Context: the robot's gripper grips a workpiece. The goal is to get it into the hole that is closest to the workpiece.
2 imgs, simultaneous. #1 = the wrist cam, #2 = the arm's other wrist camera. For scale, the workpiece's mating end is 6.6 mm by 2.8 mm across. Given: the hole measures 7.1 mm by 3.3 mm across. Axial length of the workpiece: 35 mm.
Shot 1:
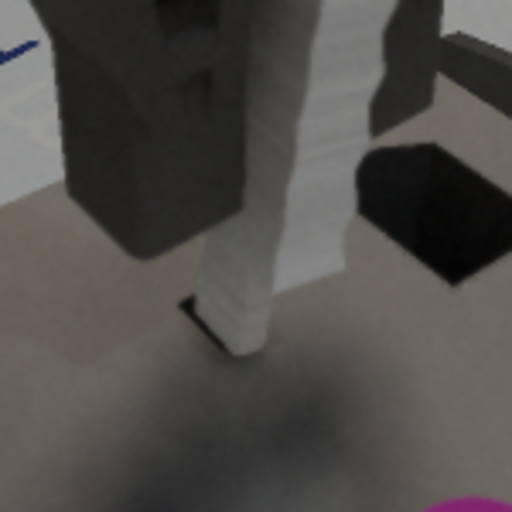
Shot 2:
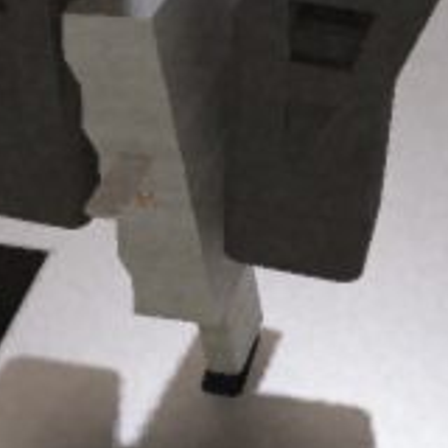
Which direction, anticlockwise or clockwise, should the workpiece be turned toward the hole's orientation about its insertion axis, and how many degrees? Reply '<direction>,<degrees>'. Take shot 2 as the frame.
anticlockwise,5
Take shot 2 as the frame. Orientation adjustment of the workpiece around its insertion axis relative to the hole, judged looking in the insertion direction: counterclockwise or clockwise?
counterclockwise
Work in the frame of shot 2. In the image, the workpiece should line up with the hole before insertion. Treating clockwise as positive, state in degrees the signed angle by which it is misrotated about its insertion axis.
+5°
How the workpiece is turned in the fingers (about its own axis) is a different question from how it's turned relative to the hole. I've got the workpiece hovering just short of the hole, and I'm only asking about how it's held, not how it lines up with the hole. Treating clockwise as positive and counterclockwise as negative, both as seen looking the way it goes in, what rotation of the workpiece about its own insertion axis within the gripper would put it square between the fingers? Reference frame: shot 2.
-5°
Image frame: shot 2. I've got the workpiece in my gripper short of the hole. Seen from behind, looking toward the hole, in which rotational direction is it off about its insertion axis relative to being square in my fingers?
Clockwise
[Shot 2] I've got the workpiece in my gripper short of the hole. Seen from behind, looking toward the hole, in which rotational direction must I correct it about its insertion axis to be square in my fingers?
Counter-clockwise
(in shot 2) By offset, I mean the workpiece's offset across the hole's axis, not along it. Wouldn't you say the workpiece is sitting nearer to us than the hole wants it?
No
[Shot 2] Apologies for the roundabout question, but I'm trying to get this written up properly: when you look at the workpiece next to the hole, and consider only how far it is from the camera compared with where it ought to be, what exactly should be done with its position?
Move it closer to the camera
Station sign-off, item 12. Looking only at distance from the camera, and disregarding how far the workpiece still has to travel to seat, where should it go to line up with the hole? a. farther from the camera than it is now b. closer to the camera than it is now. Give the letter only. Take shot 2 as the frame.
b
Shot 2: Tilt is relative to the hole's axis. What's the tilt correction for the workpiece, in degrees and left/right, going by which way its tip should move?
7° left
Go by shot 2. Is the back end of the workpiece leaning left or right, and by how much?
Left, 7°
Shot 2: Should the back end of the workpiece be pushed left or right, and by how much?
Right, 7°
